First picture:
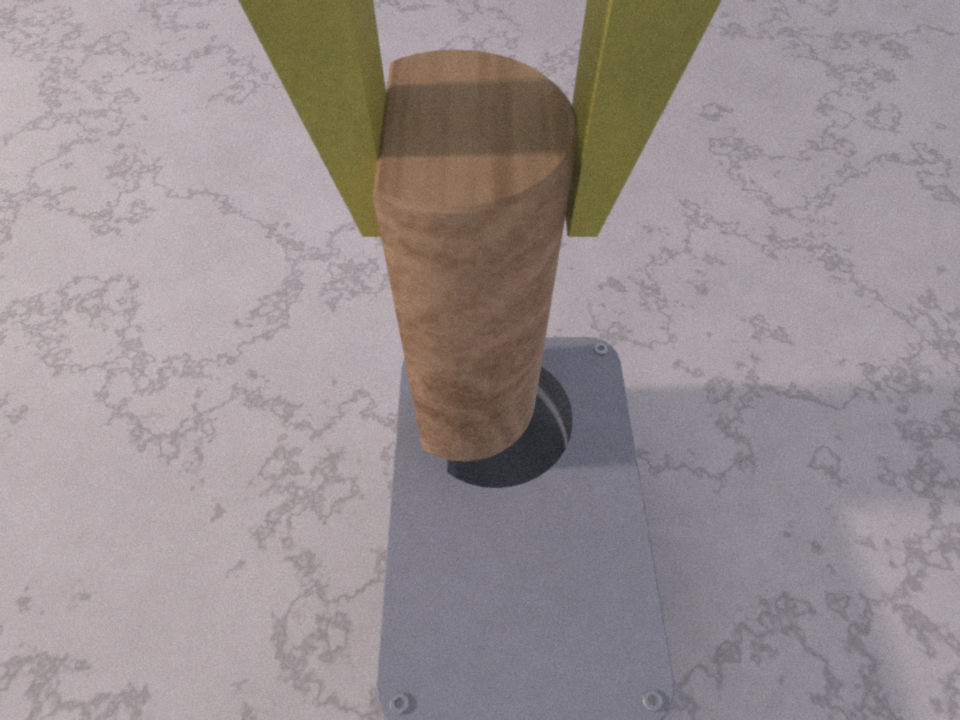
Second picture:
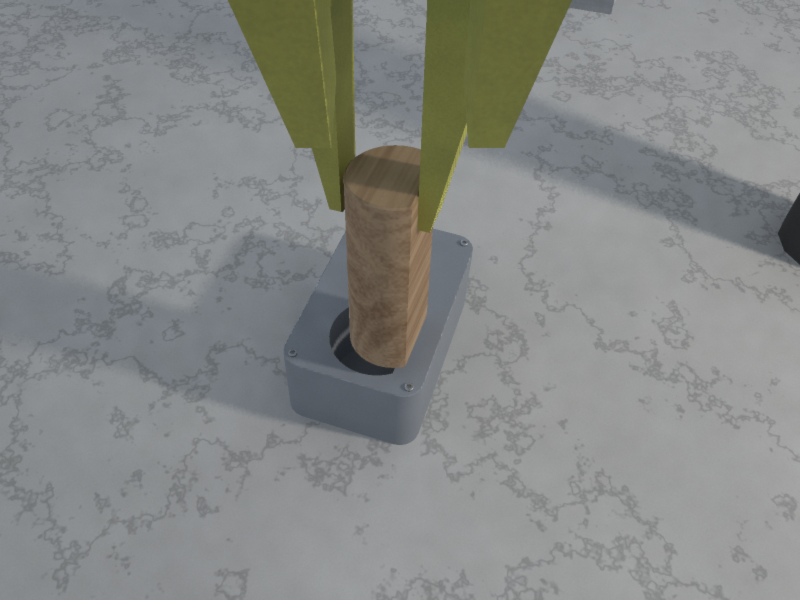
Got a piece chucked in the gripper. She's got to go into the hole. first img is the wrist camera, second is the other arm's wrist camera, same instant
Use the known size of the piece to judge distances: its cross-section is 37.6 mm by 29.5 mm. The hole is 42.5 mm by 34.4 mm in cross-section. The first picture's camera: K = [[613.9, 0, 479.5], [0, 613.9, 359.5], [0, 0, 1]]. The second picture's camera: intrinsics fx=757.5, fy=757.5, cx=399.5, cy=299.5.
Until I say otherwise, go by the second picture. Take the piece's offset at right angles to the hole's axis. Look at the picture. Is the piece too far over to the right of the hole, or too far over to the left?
right

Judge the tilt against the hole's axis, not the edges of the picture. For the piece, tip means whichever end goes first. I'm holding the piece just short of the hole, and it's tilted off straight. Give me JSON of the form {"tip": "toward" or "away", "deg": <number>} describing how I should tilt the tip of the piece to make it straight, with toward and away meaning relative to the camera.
{"tip": "away", "deg": 3.2}

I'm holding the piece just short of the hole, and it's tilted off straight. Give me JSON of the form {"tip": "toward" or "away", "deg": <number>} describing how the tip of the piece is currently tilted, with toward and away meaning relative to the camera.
{"tip": "toward", "deg": 3.2}

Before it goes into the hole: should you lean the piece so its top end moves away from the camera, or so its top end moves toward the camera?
toward

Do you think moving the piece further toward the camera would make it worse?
Yes

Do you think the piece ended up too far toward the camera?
Yes
